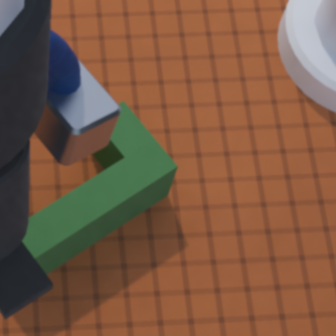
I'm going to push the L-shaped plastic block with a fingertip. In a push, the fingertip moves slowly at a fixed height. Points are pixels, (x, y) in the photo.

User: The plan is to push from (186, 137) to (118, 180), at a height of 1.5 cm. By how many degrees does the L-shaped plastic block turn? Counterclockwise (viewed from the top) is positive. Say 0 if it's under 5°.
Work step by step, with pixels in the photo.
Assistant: In the photo, it goes mostly left.
The center of mass is at (96, 198).
The push's line passes through the center of mass.
Pushing left, through the center of mass, slides it with almost no turn.
Answer: 0
